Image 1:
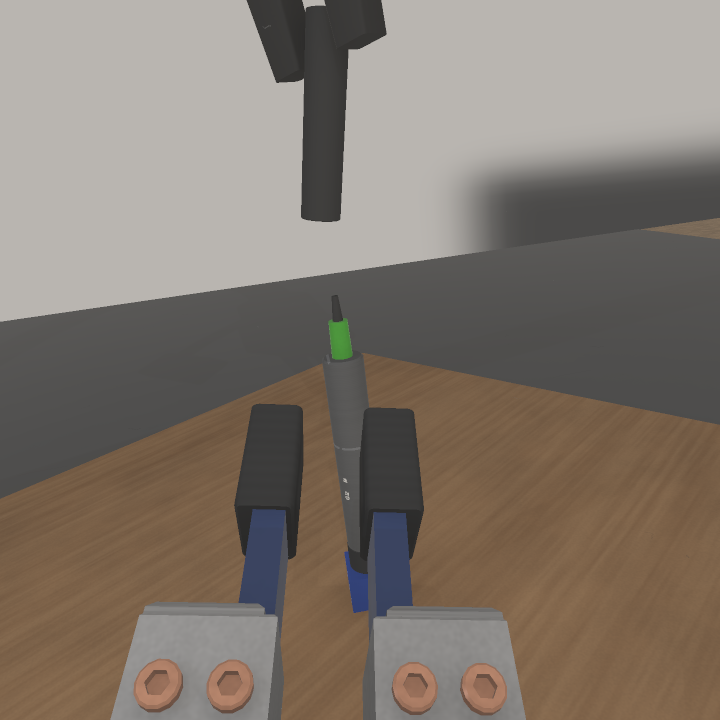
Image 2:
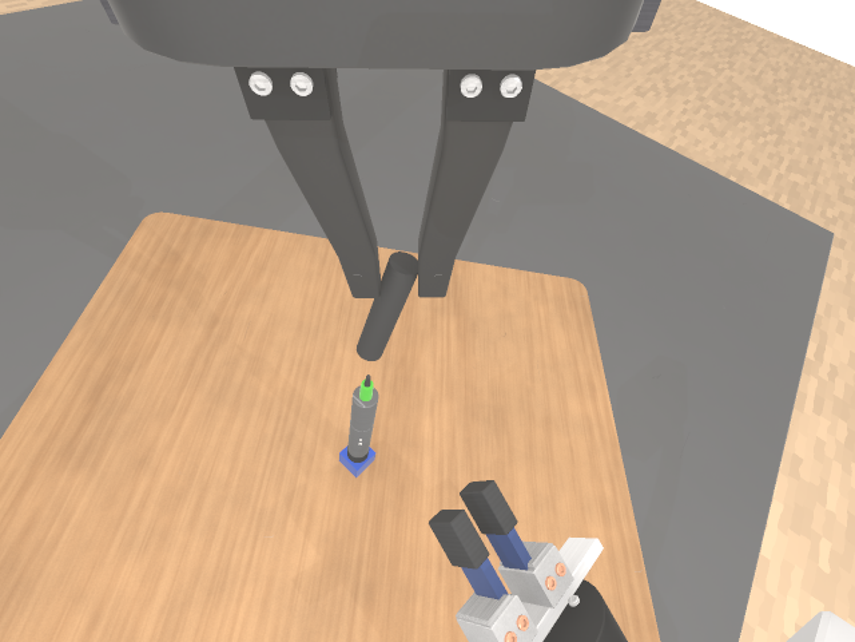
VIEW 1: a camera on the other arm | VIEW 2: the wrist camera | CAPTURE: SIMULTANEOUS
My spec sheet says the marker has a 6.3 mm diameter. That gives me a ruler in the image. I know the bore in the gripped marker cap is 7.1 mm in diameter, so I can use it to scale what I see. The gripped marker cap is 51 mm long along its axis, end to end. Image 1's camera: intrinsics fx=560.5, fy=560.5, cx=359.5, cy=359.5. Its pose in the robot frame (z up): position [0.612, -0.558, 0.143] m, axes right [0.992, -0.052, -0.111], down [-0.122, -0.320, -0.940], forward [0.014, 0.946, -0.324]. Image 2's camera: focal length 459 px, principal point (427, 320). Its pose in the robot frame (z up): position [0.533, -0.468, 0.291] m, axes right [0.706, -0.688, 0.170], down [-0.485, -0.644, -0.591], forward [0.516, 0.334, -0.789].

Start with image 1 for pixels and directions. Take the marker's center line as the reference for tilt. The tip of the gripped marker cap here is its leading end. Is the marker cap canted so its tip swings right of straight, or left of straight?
Left

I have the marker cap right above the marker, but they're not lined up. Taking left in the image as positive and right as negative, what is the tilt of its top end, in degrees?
-10°

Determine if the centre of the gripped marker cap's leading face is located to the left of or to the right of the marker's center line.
Left

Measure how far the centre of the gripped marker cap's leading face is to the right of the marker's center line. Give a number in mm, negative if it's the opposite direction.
-1

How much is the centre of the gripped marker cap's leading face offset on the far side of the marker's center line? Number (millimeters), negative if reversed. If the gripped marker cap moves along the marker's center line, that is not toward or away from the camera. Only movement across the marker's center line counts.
0

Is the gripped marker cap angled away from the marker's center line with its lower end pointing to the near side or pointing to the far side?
Far side

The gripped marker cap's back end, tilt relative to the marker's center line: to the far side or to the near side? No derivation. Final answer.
Near side
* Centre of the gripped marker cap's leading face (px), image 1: (320, 218)
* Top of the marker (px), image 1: (334, 295)
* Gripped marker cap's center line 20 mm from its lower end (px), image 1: (323, 142)
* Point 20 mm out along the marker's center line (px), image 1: (325, 226)
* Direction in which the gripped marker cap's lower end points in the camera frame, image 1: [-0.06, 0.93, 0.37]
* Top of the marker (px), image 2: (368, 376)
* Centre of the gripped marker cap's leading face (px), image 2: (369, 350)
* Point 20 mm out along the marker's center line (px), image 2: (371, 352)
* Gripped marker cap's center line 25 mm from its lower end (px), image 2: (385, 311)
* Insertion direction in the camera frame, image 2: [-0.17, 0.59, 0.79]
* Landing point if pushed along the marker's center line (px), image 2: (365, 377)
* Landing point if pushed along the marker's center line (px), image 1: (330, 296)

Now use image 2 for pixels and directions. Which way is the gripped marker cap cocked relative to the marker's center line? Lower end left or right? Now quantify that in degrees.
9 degrees left

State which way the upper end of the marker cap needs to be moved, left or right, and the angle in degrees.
Left, 9 degrees
